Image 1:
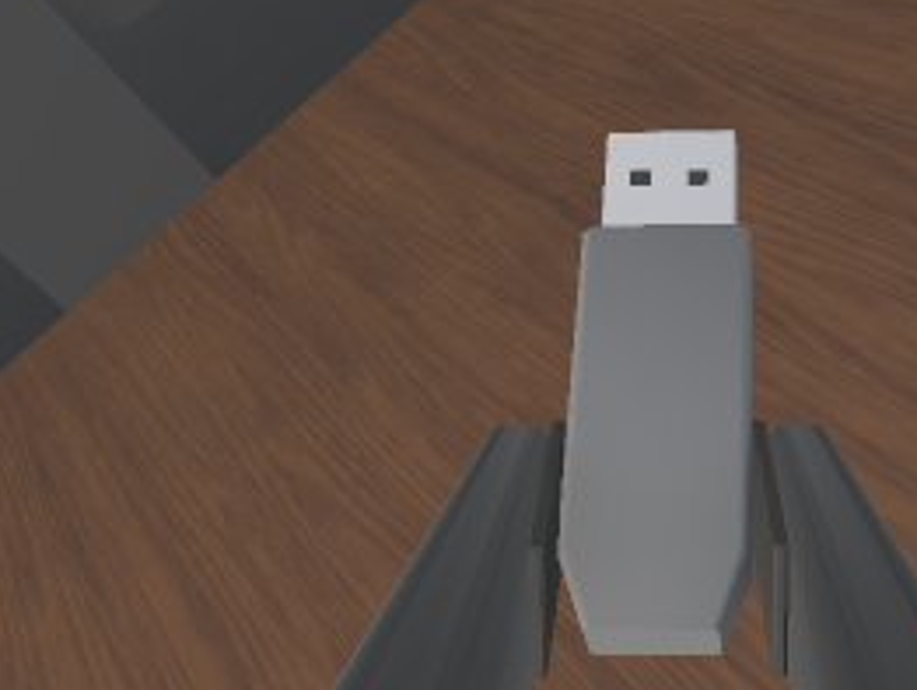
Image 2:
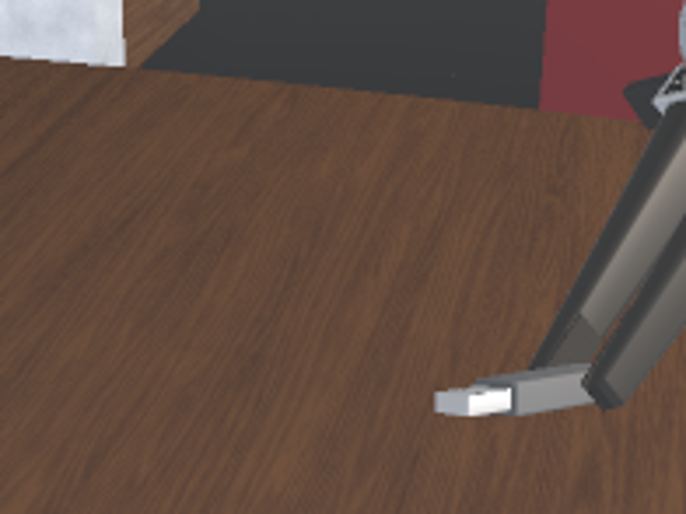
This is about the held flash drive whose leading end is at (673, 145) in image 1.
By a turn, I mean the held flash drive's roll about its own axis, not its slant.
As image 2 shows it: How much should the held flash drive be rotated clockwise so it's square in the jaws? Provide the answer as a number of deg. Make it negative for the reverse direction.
-5

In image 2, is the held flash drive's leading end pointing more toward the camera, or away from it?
Toward

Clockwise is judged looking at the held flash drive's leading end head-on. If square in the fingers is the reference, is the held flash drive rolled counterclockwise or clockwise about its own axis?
Clockwise
